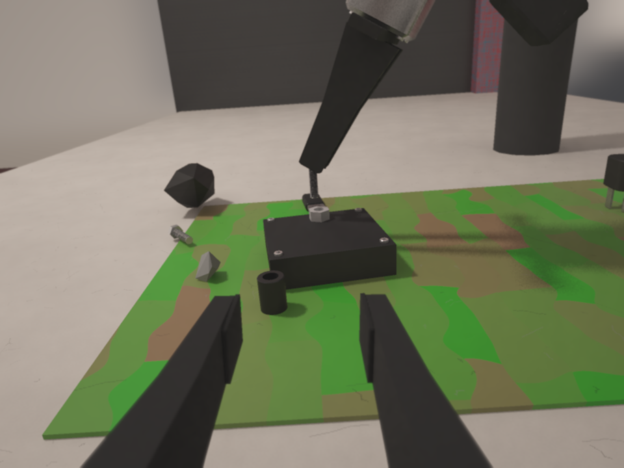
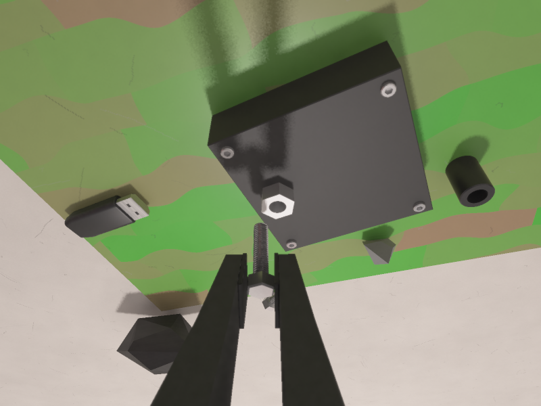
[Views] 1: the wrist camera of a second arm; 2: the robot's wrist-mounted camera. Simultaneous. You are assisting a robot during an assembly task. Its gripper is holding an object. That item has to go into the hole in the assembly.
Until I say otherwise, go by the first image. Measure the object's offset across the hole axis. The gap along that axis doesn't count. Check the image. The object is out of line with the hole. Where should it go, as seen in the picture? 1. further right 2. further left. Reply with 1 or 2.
1
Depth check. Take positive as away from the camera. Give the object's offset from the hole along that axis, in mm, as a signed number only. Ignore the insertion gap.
+8
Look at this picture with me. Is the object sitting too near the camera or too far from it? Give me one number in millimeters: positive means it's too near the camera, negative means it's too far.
-8 mm
